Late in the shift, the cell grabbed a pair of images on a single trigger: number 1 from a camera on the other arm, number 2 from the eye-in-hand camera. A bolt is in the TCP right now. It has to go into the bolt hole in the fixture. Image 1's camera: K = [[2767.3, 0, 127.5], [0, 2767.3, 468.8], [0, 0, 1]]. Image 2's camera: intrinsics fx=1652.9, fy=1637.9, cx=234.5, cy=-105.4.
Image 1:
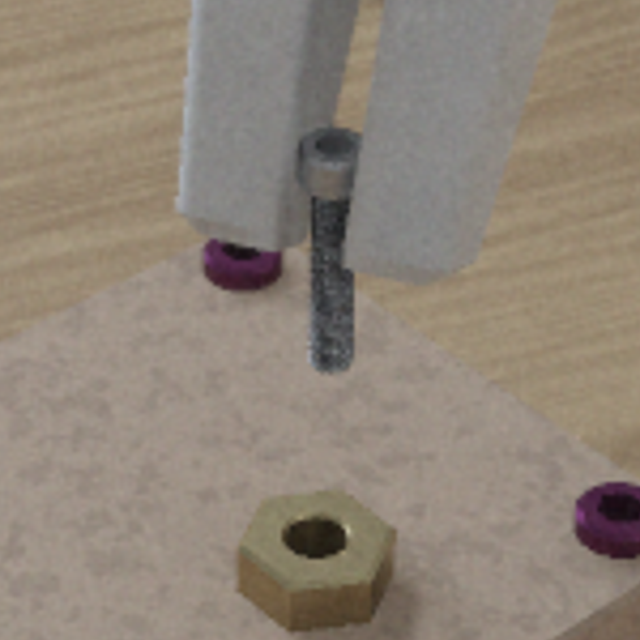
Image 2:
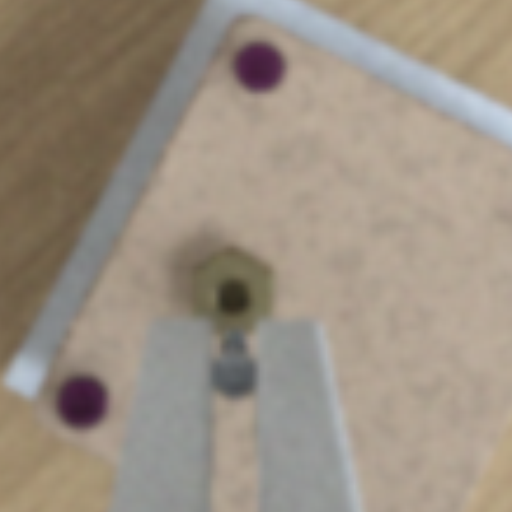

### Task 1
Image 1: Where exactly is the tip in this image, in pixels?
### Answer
[331, 361]
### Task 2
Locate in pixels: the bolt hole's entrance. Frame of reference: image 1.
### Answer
[316, 535]
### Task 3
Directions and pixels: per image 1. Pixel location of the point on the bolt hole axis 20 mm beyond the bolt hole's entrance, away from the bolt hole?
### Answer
[321, 304]
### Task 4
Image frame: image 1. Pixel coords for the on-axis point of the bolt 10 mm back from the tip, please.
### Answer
[332, 240]
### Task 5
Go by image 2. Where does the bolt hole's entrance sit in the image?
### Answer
[233, 297]
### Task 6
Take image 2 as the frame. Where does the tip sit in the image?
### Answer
[234, 342]
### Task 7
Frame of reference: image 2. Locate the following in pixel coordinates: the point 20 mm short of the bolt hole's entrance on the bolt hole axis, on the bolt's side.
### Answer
[233, 332]
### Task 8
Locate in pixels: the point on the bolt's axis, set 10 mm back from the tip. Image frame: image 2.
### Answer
[234, 361]
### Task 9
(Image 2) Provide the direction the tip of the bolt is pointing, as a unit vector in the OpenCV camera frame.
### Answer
[0.00, 0.07, 1.00]
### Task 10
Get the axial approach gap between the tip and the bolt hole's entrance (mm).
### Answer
13
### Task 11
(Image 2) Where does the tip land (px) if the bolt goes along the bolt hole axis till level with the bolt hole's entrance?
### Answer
[234, 318]
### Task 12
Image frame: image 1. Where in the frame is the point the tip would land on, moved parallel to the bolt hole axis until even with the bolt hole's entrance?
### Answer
[327, 512]
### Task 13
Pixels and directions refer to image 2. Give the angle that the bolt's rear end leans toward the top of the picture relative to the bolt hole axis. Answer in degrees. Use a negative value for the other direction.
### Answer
1
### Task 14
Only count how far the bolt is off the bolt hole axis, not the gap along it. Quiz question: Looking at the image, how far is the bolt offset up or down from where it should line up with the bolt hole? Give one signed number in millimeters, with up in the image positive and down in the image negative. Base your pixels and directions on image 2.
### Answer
-2 mm
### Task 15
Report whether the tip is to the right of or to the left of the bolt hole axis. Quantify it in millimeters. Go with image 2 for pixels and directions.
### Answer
0 mm
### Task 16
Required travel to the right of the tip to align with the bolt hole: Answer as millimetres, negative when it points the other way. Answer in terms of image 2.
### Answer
0
